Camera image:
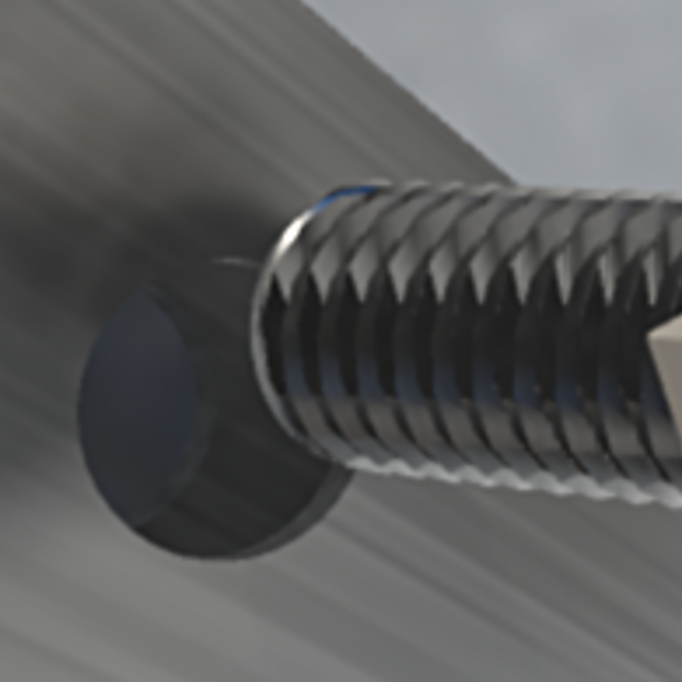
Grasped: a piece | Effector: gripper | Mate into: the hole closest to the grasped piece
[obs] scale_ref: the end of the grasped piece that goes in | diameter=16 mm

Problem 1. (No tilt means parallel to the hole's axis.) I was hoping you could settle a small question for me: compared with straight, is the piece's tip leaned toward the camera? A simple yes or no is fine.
Yes
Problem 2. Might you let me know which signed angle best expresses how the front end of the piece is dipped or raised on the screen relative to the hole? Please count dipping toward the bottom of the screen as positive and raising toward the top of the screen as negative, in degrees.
-2.3°
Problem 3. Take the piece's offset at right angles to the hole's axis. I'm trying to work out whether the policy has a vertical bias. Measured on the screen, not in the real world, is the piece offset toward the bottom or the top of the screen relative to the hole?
Top
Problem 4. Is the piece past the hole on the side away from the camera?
Yes
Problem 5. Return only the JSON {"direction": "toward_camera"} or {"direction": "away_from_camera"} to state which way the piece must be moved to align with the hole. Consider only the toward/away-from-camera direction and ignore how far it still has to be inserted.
{"direction": "toward_camera"}
